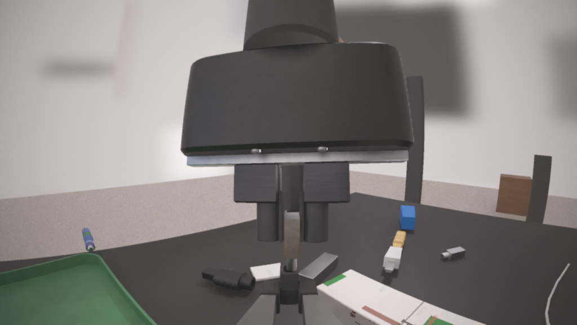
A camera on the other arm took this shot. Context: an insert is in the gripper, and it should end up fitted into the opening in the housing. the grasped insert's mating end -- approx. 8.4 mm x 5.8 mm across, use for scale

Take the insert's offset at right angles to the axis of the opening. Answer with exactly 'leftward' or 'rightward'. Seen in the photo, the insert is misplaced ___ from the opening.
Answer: rightward
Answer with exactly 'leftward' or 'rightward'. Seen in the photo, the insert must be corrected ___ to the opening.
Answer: leftward
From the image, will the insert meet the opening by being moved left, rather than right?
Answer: Yes
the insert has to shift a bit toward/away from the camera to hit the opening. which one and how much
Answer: away, 3 mm
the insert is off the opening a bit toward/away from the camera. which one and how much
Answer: toward, 3 mm
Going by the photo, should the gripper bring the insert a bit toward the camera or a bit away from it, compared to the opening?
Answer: A bit away from the camera, 3 mm.
